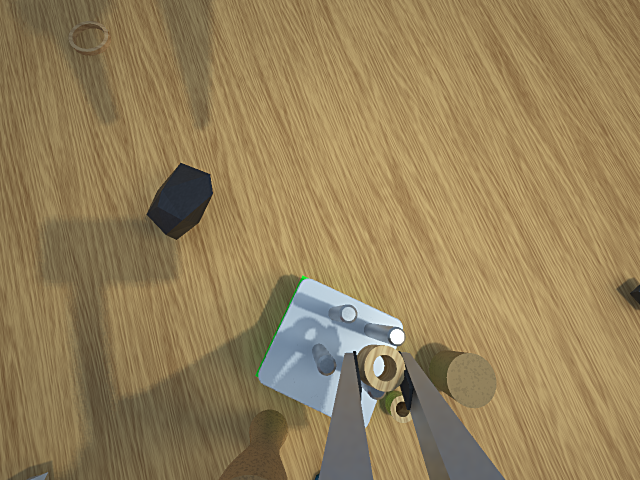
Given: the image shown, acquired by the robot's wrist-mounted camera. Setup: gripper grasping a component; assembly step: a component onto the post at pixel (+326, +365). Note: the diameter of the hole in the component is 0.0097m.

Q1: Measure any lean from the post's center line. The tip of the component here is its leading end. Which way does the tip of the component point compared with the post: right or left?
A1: Left
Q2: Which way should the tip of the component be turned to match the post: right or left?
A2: Right
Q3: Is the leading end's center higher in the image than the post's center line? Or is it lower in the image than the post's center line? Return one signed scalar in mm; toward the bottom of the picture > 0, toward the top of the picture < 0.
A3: -0.5
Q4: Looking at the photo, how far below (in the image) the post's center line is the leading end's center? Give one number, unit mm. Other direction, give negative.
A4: -0.5
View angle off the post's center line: 10 degrees
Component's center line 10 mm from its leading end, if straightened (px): [379, 369]
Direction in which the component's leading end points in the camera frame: [-0.18, 0.30, 0.94]
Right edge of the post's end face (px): [334, 365]
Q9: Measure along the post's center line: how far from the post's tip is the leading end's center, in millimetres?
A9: Can't tell exactly from nearly end-on: roughly 0 to 7 mm. A side view would help.
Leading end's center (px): [373, 365]
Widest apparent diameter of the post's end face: 15 px
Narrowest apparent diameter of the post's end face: 14 px
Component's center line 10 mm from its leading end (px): [382, 367]
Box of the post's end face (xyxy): [319, 358, 334, 373]
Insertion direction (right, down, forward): [-0.07, 0.23, 0.97]
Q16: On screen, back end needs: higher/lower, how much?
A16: Lower, 4°
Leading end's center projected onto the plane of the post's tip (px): [372, 364]
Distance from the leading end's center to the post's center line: 19.9 mm
